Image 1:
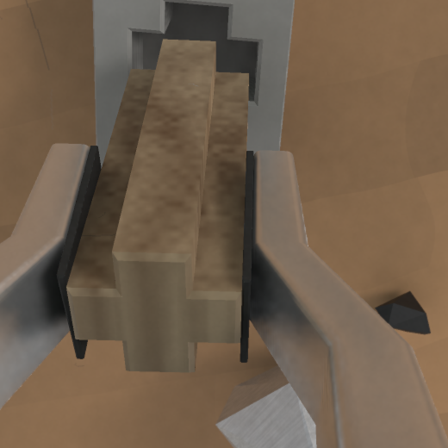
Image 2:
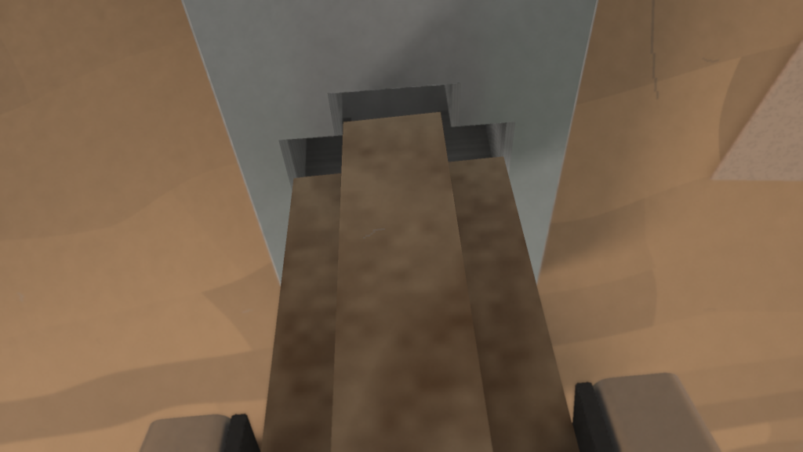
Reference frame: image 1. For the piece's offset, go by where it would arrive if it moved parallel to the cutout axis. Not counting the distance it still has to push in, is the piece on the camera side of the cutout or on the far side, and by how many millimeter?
On the far side, 3.2 mm.
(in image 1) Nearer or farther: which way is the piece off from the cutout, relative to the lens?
Farther
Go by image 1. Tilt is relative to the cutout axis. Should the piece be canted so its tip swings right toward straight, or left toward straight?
Right
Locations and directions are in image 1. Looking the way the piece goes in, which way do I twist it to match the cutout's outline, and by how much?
Clockwise, 3°
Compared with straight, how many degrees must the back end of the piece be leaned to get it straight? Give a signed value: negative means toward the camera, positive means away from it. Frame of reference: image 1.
-10°
